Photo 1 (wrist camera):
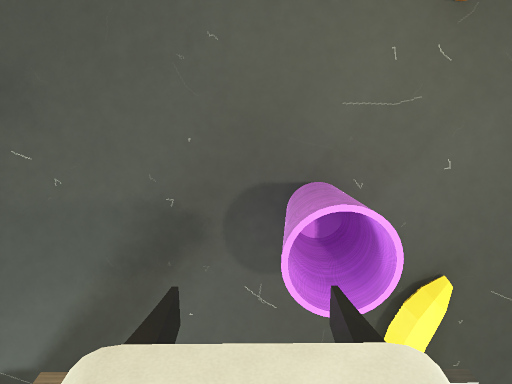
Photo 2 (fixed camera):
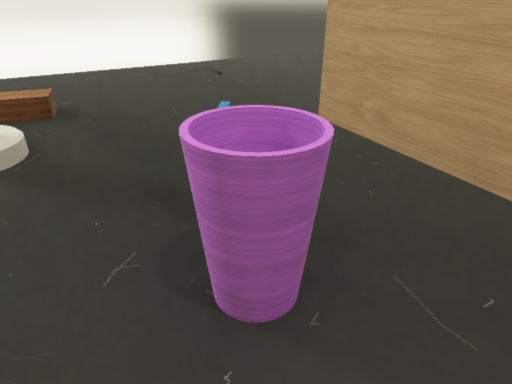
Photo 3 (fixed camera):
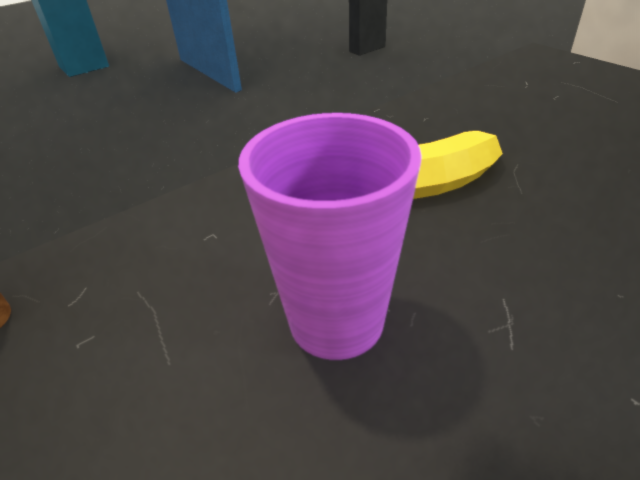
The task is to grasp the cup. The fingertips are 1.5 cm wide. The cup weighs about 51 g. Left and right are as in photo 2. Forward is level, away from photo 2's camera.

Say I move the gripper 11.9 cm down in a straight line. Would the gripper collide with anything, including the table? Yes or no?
Yes
